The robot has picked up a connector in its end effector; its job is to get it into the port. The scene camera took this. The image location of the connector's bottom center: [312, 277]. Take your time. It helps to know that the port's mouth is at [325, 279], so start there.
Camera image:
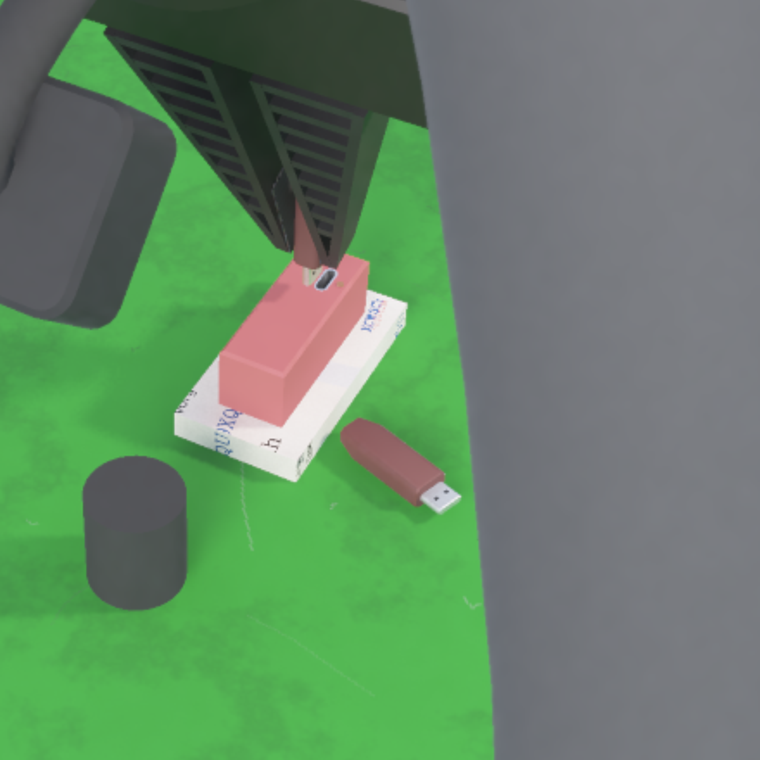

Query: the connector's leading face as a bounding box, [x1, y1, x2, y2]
[302, 268, 322, 286]

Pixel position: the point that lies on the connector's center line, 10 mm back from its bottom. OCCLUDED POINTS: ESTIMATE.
[313, 247]

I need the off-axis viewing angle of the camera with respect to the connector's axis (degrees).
52

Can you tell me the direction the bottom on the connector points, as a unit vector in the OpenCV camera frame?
[0.04, 0.76, 0.65]

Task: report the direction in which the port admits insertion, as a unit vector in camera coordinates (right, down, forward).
[0.03, 0.72, 0.69]

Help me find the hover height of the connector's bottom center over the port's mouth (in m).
0.006

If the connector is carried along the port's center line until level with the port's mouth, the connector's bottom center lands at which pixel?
[311, 293]

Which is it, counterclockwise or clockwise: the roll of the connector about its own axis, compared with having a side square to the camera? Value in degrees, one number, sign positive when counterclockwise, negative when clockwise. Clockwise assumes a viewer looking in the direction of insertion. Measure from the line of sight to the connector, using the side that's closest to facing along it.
-25

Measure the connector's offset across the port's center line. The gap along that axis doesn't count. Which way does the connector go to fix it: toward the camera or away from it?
Away from the camera, 6 mm.

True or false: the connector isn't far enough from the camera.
True
